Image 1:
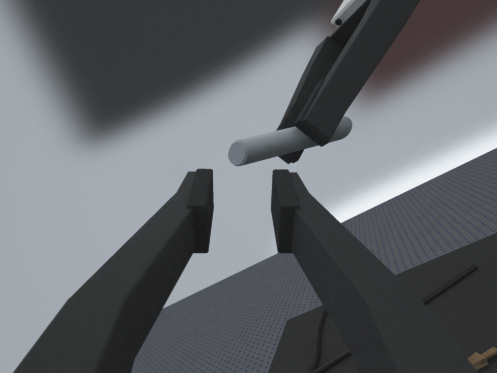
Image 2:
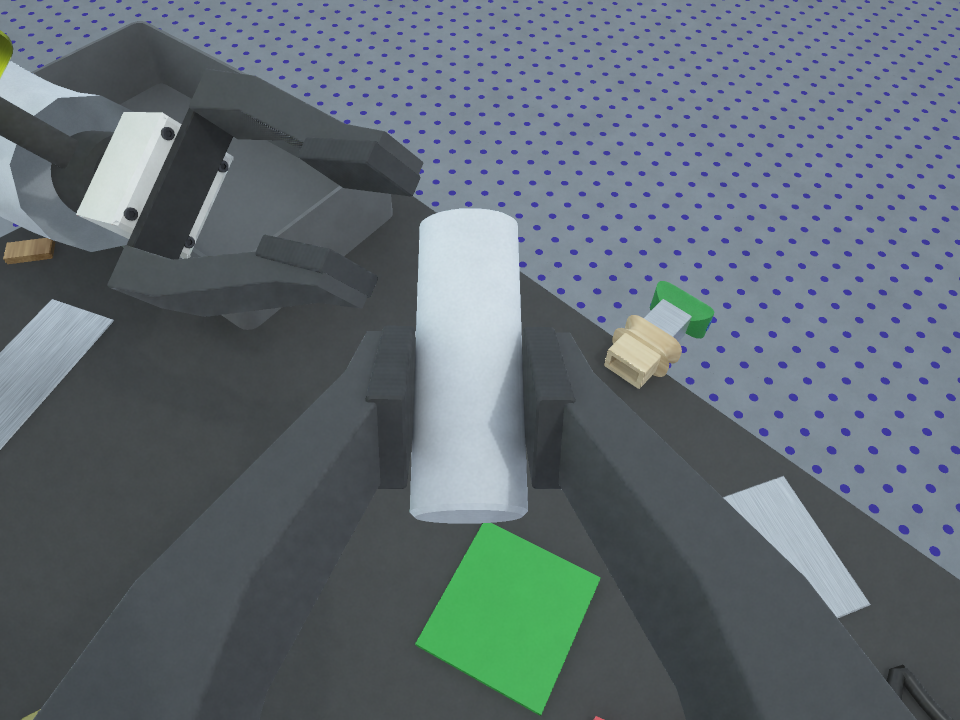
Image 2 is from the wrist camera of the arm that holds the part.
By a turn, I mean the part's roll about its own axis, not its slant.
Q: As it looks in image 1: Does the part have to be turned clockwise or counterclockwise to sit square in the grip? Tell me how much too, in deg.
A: Counterclockwise, 3.2°
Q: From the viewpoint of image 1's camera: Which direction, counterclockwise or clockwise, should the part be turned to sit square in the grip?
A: Counterclockwise
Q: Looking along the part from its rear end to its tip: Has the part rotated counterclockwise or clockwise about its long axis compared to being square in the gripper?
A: Counterclockwise
